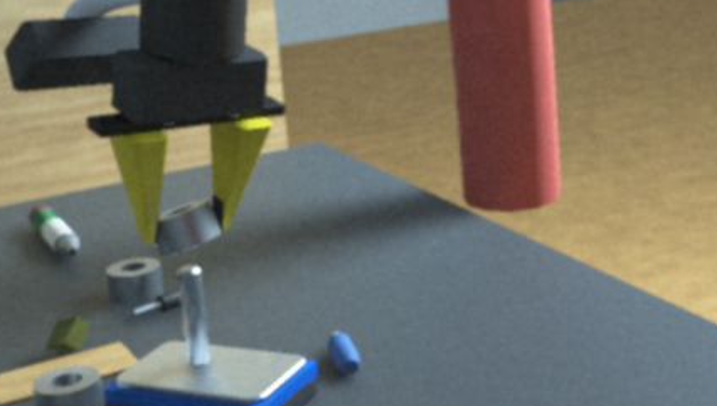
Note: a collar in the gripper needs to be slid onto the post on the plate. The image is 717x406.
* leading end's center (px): [190, 244]
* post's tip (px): [188, 267]
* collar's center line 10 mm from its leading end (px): [183, 225]
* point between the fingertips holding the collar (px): [185, 234]
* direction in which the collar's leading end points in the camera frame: [0.33, 0.94, 0.12]
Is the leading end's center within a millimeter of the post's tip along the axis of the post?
no
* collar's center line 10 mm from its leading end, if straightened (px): [188, 225]
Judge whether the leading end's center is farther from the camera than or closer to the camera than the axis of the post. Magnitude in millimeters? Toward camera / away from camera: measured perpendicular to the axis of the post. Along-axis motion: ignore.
Unclear from this view: probably between 6 mm closer and 5 mm farther. I'd look again from closer, or from another side.
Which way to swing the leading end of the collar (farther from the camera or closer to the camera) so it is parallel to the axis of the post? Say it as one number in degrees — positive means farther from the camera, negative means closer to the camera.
10
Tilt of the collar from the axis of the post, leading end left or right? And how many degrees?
14° right
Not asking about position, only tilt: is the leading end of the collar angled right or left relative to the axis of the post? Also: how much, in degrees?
14° right
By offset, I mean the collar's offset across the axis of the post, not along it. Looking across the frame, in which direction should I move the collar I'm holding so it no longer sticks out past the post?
To the left.
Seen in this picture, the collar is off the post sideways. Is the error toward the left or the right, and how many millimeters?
Toward the right, 3 mm
